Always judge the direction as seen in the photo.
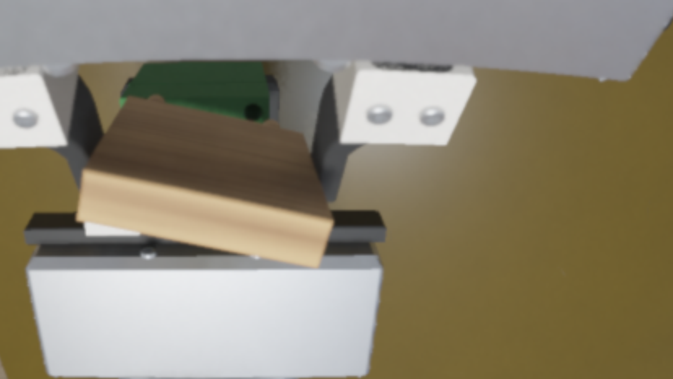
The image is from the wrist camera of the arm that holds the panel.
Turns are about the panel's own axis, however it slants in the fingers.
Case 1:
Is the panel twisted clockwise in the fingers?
Yes

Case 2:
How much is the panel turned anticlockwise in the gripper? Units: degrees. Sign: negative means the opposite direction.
-13
